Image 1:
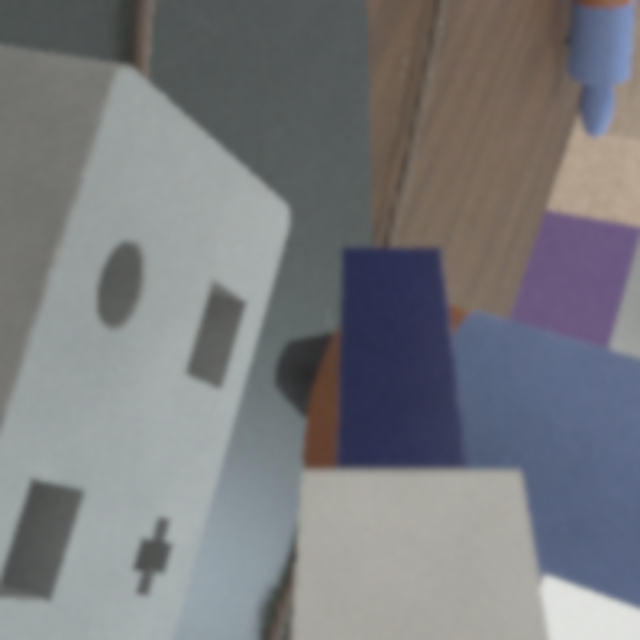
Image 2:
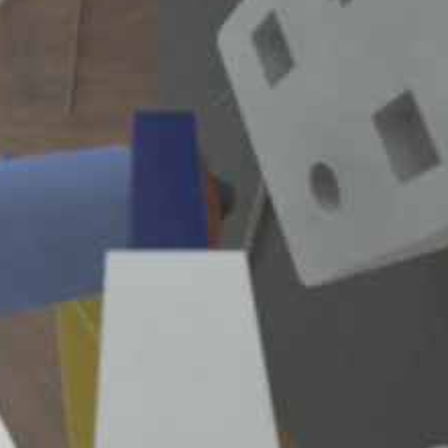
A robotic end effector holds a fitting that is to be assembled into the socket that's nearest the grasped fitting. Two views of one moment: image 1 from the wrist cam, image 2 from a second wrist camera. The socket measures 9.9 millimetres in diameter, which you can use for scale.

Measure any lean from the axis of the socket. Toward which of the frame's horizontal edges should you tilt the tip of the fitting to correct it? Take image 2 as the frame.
Toward the top edge

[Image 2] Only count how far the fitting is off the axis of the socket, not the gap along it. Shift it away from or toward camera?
Away

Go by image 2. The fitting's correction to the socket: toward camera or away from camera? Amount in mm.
Away from camera, 4 mm.

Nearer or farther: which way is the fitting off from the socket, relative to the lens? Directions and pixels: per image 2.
Nearer

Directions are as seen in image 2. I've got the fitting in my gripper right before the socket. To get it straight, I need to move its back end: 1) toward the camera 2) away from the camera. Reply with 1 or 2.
2

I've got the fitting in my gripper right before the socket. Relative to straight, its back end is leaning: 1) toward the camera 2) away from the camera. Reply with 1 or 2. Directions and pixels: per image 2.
1

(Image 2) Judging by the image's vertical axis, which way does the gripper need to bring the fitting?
Down
